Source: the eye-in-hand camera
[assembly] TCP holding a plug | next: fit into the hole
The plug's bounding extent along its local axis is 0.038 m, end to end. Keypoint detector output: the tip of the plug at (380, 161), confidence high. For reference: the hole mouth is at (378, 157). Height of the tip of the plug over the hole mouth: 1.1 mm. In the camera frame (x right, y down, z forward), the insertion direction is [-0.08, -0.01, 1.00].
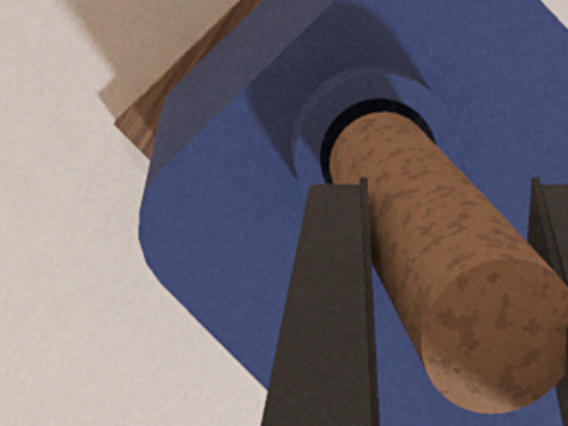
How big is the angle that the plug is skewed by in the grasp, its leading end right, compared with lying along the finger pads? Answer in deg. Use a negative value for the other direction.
-11
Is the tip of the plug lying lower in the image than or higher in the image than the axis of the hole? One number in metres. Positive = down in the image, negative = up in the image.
+0.0003
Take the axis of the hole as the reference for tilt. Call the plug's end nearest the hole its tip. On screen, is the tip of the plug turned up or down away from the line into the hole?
up
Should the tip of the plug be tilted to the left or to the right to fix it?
The tip should be tilted to the right.
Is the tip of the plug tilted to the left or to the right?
The tip is tilted to the left.
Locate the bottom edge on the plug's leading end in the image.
(378, 210)
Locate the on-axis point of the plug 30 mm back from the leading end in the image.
(467, 288)
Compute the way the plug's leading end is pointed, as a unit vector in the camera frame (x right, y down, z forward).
[-0.19, -0.16, 0.97]
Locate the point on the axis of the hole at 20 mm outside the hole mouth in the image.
(407, 200)
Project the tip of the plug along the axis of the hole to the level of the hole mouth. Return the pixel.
(379, 159)
